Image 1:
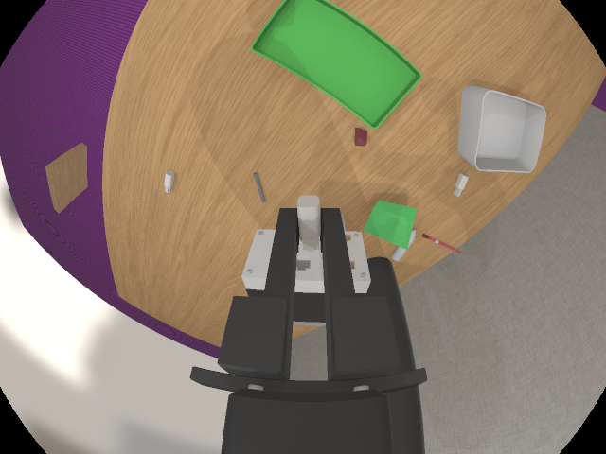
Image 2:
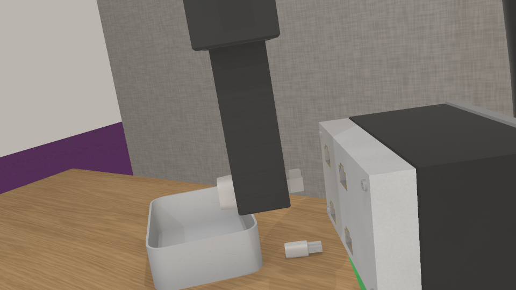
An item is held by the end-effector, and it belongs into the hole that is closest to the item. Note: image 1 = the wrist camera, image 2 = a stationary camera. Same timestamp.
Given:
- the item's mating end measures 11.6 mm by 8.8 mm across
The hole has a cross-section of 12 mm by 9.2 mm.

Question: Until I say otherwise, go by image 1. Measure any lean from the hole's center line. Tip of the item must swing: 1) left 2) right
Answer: 1

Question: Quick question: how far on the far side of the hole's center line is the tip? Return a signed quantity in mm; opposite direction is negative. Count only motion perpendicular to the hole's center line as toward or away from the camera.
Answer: +0.7
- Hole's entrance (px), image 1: x=301, y=264
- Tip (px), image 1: x=311, y=246
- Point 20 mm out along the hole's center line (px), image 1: x=301, y=246
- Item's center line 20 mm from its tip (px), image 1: x=309, y=225
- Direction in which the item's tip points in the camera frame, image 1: [0.07, 0.77, 0.63]
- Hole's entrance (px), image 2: x=342, y=177
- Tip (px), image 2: x=301, y=180
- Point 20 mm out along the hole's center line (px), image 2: x=299, y=183
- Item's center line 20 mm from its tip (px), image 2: x=260, y=187
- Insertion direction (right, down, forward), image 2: [0.99, -0.14, 0.01]
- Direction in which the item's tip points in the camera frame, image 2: [0.99, -0.15, 0.05]
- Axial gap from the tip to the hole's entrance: 18.3 mm
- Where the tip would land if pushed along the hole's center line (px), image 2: x=339, y=175
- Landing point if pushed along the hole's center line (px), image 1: x=311, y=263
